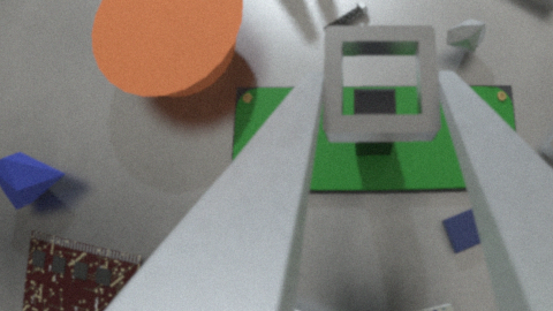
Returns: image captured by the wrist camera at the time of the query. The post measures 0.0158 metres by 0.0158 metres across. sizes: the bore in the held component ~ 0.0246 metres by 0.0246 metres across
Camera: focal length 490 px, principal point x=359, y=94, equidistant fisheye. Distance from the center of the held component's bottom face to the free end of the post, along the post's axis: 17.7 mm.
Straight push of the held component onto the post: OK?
Yes. It's lined up and straight, so guide it straight on.
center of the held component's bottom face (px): x=380, y=89
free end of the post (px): x=375, y=107
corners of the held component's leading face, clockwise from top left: x=327, y=41, x=430, y=41, x=435, y=141, x=325, y=142
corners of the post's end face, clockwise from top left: x=357, y=91, x=392, y=91, x=392, y=124, x=357, y=124
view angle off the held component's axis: 20 deg
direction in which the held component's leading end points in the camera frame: [0.01, 0.33, 0.94]
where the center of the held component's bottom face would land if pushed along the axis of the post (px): x=378, y=106
